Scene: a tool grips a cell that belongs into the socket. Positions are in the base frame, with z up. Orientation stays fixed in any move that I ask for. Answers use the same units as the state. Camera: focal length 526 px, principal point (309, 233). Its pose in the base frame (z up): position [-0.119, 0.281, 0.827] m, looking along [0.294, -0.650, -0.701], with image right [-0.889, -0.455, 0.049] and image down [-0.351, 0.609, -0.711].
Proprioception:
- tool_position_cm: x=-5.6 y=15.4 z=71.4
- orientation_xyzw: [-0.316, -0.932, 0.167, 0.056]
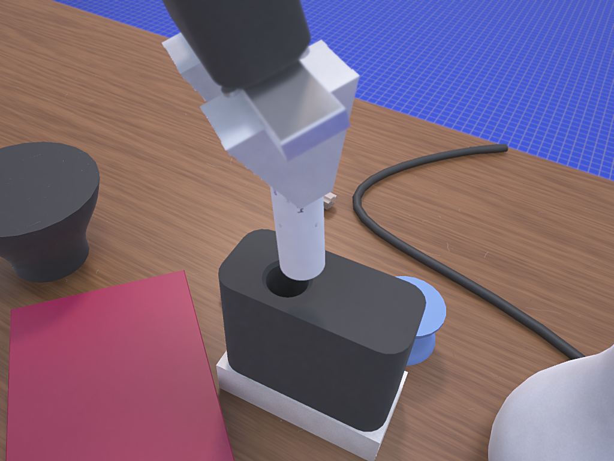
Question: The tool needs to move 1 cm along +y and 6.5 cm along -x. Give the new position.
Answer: x=-12.1 y=16.4 z=71.4
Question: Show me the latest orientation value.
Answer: [-0.316, -0.932, 0.167, 0.056]
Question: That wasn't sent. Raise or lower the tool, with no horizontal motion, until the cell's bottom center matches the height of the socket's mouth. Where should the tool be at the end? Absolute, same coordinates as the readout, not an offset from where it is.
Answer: x=-5.6 y=15.4 z=69.5
